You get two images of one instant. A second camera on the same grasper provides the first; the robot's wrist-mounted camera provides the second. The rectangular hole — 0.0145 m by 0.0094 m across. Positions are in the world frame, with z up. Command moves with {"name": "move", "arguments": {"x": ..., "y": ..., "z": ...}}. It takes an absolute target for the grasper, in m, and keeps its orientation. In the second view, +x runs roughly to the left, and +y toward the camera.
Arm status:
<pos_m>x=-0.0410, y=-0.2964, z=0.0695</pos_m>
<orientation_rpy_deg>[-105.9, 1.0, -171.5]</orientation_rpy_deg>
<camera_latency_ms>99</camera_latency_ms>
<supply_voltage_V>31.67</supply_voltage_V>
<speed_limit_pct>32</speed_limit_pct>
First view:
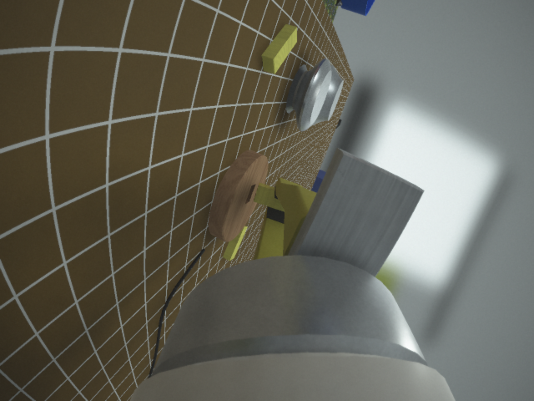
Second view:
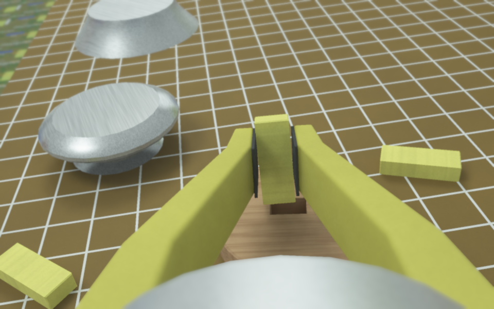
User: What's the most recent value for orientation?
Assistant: [-105.9, 1.0, -171.5]

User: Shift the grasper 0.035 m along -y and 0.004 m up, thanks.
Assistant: {"name": "move", "arguments": {"x": -0.0410, "y": -0.3314, "z": 0.0735}}

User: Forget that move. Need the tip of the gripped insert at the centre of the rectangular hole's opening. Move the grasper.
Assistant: {"name": "move", "arguments": {"x": -0.0444, "y": -0.2970, "z": 0.0659}}
